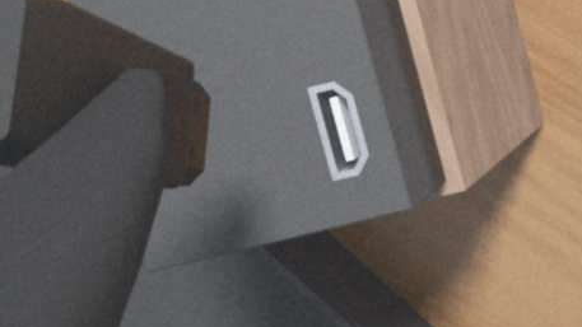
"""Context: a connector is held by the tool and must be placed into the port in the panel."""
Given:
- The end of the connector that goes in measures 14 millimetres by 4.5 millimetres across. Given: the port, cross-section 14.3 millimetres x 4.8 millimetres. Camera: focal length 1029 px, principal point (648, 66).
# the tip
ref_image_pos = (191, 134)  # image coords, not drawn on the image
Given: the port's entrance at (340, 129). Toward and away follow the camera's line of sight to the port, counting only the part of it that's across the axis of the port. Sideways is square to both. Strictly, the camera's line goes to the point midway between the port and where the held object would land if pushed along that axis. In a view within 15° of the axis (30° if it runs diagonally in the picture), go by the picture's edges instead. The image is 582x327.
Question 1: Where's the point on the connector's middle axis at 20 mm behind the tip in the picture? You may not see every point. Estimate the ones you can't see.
(114, 109)
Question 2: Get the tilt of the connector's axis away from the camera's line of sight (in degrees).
26
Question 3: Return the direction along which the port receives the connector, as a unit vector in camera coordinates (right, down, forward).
[0.00, -0.09, 1.00]
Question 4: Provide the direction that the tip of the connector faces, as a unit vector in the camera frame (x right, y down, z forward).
[0.01, 0.21, 0.98]
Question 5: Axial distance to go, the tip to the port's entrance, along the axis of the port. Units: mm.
40 mm
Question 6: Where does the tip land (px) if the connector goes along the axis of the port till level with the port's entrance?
(293, 99)
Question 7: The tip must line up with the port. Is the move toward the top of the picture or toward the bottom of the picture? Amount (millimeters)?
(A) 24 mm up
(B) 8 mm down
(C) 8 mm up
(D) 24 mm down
B
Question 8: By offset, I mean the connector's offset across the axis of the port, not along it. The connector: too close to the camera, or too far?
Too far
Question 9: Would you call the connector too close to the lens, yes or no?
No
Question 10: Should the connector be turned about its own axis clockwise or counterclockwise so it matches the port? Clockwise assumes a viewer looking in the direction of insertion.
Counterclockwise
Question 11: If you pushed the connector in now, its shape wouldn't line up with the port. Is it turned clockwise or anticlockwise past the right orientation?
It's turned clockwise past it.
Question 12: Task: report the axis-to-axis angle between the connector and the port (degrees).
17
